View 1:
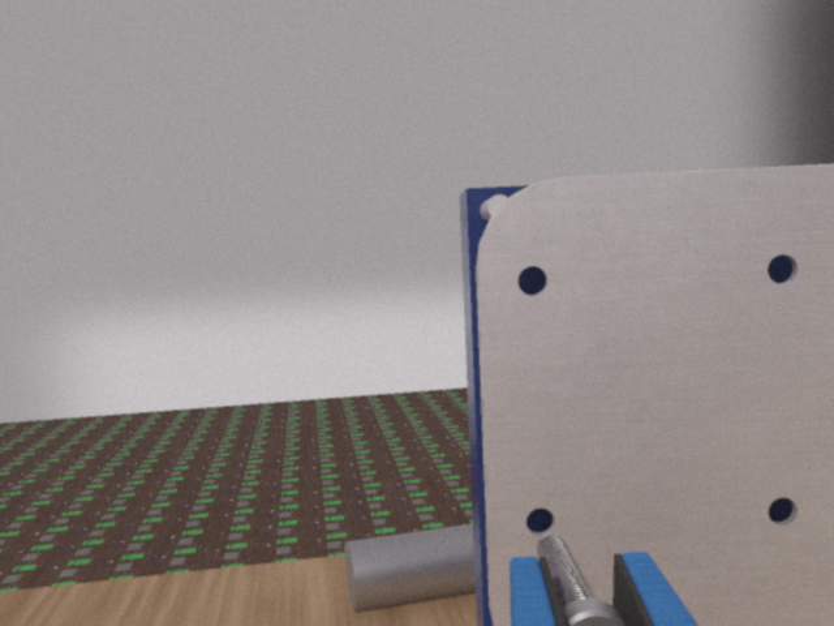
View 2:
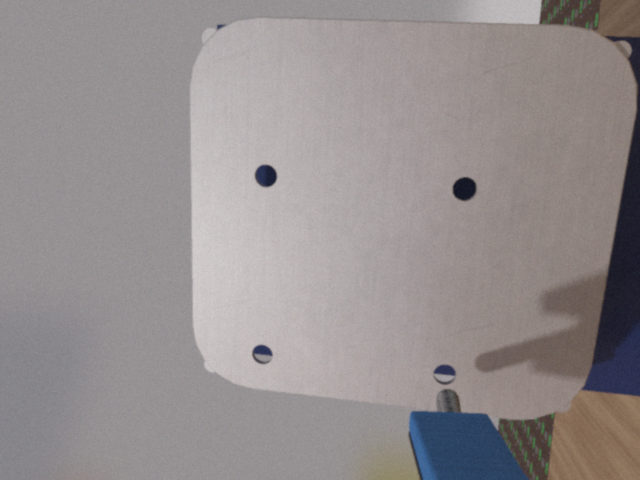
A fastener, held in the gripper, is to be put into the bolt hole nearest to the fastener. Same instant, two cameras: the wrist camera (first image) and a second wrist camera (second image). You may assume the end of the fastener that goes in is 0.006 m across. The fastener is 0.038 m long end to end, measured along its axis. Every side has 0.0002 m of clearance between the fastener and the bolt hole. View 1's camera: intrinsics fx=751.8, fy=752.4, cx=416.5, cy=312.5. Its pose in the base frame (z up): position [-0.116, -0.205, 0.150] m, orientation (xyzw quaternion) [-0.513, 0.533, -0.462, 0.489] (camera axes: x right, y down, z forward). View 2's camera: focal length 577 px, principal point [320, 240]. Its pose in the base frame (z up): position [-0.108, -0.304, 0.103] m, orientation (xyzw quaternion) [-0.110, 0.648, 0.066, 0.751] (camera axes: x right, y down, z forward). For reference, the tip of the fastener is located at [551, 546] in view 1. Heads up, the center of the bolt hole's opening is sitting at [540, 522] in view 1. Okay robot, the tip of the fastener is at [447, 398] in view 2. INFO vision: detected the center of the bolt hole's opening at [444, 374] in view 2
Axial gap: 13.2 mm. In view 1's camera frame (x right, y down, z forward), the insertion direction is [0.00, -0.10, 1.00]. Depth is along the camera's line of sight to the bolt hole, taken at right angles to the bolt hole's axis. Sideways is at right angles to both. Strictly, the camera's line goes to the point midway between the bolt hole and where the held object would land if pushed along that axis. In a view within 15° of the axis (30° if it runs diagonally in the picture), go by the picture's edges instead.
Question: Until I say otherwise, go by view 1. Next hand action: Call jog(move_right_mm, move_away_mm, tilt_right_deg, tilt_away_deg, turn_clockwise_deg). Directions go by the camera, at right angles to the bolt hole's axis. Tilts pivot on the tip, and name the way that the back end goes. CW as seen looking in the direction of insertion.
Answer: jog(0.0, 0.0, 0, 0, 0)
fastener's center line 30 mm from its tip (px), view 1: [583, 621]
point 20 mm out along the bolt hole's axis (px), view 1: [557, 561]
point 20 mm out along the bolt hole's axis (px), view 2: [449, 412]
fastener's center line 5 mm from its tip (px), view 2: [448, 408]
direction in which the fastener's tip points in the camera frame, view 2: [0.15, -0.24, 0.96]
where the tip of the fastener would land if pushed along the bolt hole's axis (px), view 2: [444, 374]
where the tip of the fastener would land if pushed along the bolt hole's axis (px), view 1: [540, 521]
